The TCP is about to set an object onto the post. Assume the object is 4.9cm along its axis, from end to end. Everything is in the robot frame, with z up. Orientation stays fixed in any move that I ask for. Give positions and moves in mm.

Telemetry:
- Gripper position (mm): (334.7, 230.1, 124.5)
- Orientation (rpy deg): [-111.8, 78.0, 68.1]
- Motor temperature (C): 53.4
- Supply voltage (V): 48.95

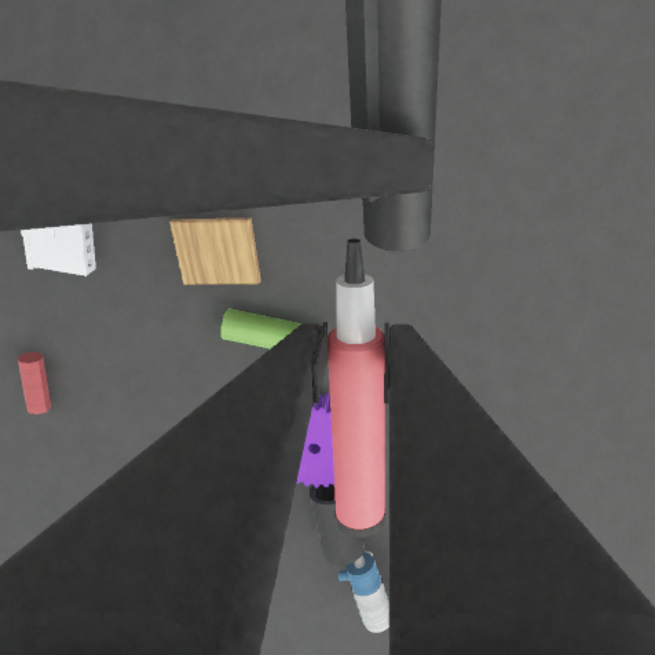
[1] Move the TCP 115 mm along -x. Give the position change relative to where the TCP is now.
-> (-115.0, 0.0, 0.0)
